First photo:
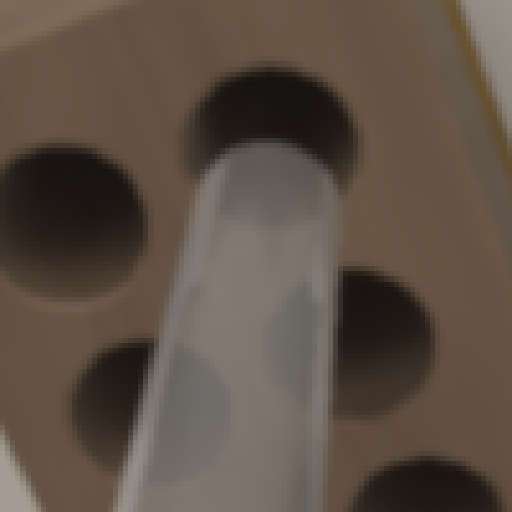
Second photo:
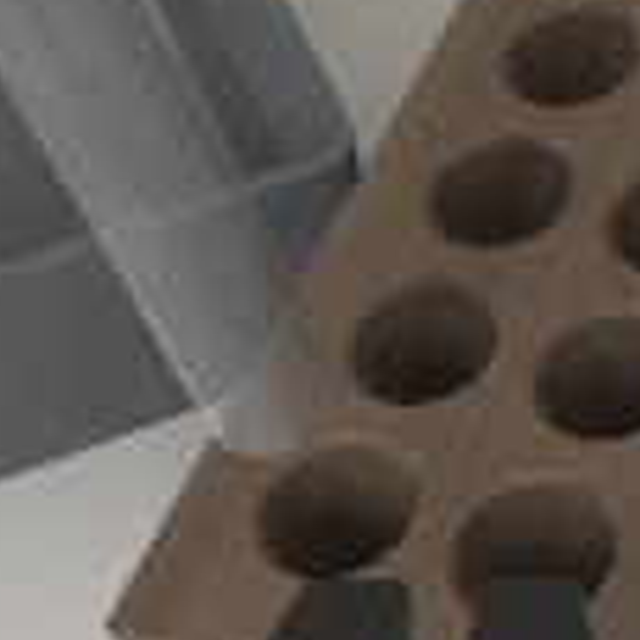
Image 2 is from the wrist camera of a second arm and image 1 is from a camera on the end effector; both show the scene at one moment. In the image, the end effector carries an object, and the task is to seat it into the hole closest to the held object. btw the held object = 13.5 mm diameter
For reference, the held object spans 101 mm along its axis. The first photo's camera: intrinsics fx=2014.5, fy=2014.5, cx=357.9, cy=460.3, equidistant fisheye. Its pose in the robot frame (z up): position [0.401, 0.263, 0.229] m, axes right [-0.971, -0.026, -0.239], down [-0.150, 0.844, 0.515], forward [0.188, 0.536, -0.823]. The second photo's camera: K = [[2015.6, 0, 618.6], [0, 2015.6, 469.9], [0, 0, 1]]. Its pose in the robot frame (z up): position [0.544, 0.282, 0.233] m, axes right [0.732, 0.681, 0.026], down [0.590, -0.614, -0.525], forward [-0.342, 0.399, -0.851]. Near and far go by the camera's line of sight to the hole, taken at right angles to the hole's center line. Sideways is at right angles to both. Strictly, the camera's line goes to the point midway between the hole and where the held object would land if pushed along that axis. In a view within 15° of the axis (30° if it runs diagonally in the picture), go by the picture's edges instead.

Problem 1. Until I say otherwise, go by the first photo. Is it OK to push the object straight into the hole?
Yes. It's lined up and straight, so push it straight in.
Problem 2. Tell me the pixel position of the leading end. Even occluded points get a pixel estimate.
(268, 208)
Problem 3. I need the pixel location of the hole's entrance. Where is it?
(272, 152)
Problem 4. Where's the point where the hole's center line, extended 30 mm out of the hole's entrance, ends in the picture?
(253, 261)
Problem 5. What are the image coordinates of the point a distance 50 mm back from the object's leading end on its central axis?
(229, 452)
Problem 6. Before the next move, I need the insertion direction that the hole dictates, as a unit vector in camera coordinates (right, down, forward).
[0.01, -0.45, 0.89]
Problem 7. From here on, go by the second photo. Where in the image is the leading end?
(279, 407)
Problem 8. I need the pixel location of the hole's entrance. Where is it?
(335, 505)
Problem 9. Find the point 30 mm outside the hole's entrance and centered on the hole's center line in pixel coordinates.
(235, 322)
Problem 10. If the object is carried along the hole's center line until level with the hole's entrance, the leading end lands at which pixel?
(332, 503)
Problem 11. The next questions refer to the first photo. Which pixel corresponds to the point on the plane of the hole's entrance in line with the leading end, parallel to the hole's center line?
(278, 152)
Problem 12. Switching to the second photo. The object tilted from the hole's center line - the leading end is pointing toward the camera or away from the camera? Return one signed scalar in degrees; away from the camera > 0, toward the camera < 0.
0.0
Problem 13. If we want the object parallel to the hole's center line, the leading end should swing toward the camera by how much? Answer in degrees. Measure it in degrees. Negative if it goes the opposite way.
0.0
